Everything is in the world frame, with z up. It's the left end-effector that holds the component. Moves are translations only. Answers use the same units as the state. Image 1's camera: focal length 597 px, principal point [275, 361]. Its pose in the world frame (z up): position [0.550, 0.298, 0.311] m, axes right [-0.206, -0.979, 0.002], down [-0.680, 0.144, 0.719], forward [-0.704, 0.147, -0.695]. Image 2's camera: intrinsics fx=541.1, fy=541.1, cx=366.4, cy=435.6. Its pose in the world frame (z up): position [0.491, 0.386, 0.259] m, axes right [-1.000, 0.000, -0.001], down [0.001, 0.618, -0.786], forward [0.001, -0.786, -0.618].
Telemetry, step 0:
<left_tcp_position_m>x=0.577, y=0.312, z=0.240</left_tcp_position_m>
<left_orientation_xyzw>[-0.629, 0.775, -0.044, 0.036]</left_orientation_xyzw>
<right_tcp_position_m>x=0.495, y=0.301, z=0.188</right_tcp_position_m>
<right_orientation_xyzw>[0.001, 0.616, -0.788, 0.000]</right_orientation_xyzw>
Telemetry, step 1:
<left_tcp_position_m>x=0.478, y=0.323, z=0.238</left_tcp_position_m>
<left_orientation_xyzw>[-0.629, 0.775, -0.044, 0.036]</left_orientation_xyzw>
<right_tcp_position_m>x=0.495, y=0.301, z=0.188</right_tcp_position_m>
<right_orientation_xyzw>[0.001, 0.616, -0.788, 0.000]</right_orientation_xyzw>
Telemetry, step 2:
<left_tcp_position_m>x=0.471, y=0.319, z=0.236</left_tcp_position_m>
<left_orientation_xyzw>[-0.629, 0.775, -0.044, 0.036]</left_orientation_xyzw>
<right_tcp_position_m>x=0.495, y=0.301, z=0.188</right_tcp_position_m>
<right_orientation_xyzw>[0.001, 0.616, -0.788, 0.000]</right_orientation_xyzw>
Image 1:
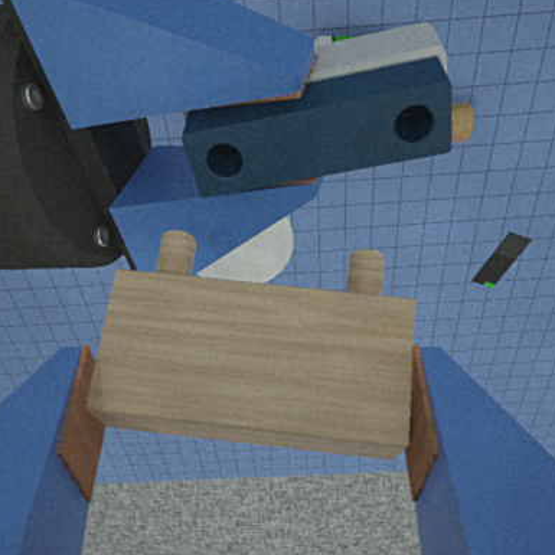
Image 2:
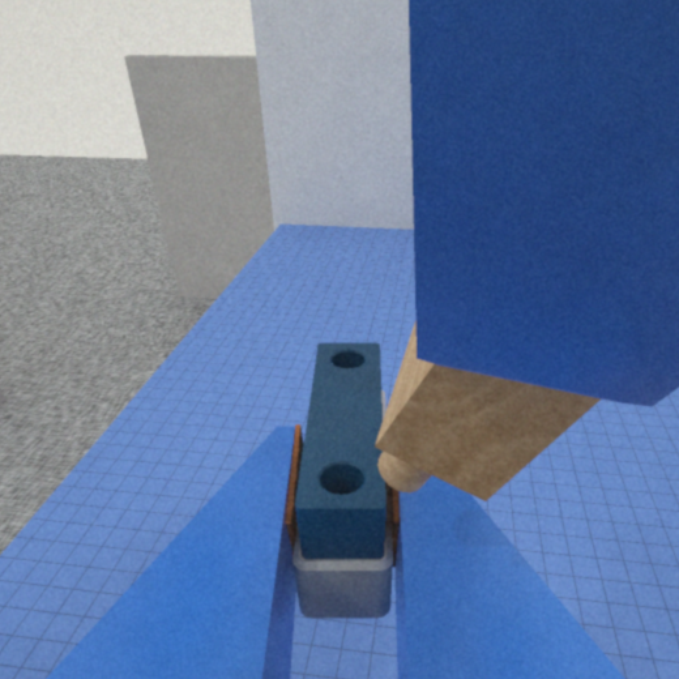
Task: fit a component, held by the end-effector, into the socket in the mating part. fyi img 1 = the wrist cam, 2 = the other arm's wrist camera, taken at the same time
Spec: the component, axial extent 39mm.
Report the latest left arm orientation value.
[-0.629, 0.775, -0.044, 0.036]
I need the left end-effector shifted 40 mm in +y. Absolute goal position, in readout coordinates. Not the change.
x=0.471, y=0.359, z=0.236
